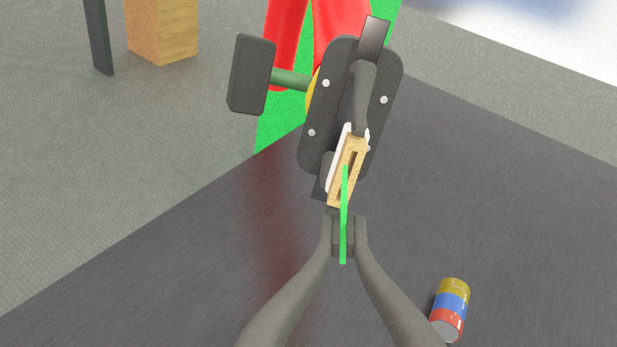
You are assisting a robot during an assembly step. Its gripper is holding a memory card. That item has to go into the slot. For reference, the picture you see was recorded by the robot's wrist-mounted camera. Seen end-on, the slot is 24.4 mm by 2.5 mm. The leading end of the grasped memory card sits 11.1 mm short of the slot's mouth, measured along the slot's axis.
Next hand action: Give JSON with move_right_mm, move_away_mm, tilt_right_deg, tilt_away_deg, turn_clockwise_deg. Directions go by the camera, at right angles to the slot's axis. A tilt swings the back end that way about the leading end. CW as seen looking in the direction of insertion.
{"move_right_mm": 0.5, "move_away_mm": -1.9, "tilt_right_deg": 0, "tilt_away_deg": 0, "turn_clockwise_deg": 16}
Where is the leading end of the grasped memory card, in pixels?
[344, 192]
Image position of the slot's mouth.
[346, 176]
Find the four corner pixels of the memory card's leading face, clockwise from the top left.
[342, 164], [348, 164], [346, 218], [341, 218]
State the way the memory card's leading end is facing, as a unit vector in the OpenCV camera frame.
[0.11, -0.40, 0.91]
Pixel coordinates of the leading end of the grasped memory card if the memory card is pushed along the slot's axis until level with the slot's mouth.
[345, 181]
